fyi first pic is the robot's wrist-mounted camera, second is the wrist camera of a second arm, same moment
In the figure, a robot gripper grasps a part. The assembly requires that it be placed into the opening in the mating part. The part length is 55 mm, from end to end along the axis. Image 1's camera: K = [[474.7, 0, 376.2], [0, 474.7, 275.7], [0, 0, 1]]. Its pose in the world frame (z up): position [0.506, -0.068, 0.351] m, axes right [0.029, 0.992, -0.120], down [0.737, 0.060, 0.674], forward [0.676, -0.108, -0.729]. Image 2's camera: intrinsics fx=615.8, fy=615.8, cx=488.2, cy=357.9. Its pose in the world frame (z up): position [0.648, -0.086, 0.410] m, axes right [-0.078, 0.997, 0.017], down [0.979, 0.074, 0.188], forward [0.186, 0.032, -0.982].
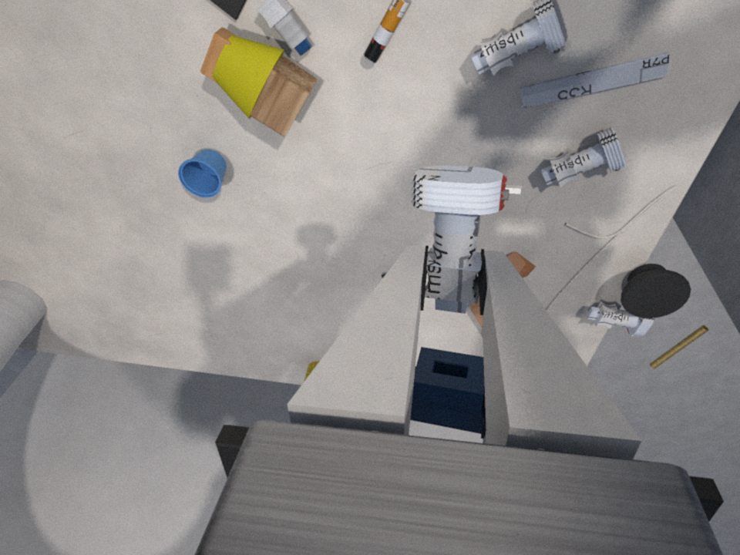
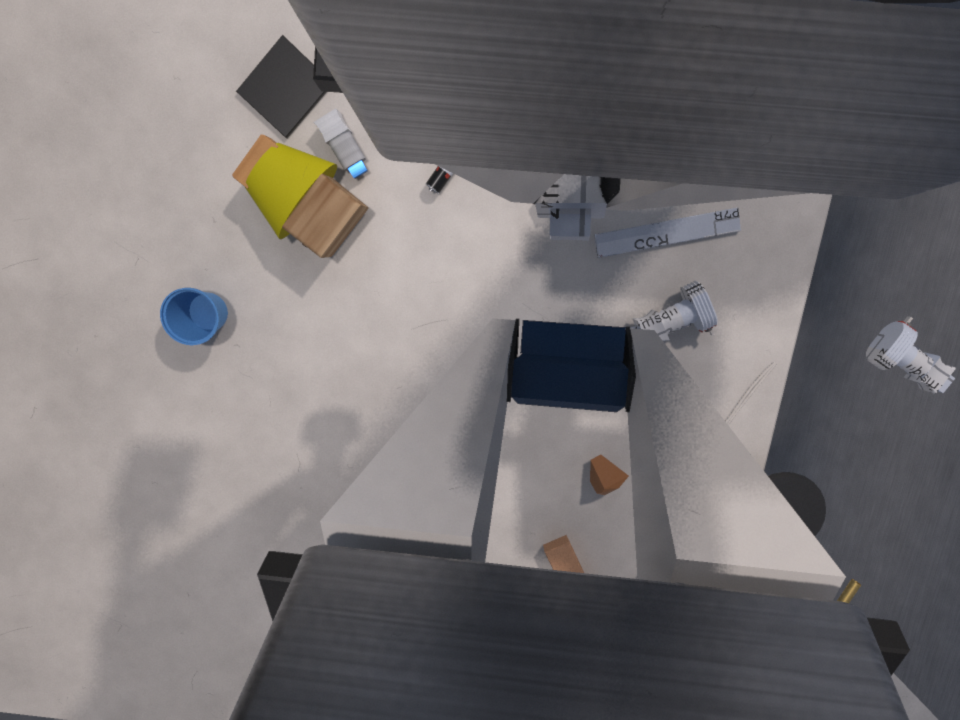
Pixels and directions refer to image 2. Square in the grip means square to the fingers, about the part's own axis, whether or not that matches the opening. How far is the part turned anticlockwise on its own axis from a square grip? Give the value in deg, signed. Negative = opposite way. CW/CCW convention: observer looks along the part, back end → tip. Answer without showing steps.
-9
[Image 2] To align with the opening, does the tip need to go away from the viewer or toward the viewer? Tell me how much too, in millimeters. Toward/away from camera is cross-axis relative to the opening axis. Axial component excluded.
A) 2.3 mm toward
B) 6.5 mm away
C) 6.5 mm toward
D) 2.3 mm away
C
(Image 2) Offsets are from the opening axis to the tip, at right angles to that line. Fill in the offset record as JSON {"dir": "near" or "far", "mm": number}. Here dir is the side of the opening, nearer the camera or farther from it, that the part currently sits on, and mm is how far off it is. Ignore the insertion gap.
{"dir": "far", "mm": 6.5}
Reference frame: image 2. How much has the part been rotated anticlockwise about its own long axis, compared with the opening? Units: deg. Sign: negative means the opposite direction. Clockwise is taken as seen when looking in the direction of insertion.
-2
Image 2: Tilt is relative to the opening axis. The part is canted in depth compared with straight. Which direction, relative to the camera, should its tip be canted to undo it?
Away from the camera
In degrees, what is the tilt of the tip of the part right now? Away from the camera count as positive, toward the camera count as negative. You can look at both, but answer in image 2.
-5°
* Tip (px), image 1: (451,308)
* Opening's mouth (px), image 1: (450,369)
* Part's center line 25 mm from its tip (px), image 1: (454,252)
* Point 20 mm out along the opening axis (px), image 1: (454,332)
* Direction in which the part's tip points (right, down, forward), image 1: [0.03, 0.88, 0.48]
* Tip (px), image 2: (569,238)
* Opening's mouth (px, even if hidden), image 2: (572,324)
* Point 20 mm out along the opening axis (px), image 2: (577,257)
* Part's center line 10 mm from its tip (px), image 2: (571,206)
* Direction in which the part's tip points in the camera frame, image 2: [-0.04, 1.00, -0.05]
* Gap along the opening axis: 26.6 mm
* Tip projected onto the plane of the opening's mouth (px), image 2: (563,324)
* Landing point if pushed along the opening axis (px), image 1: (446,357)
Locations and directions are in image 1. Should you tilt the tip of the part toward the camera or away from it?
away
